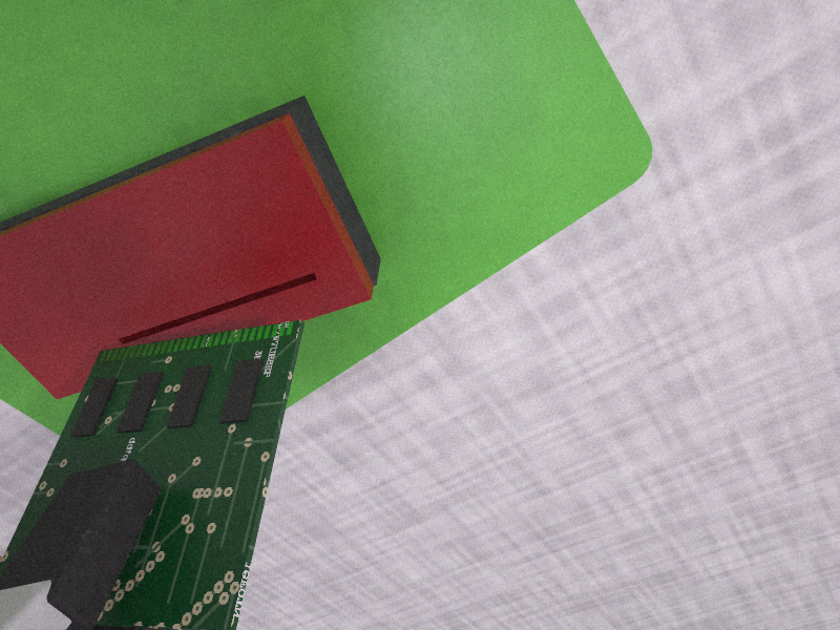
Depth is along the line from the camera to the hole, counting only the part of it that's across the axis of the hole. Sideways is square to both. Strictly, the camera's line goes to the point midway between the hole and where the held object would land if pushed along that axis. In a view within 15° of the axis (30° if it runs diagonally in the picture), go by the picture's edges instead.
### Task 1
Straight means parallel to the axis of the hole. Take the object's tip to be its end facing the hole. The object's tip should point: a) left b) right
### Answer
b
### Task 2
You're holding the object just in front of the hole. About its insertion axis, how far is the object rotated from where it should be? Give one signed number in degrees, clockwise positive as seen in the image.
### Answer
+2.5°
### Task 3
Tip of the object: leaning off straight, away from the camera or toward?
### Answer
Toward
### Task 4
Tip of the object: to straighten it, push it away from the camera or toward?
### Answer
Away
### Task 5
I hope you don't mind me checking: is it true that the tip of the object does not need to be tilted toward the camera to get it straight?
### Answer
Yes
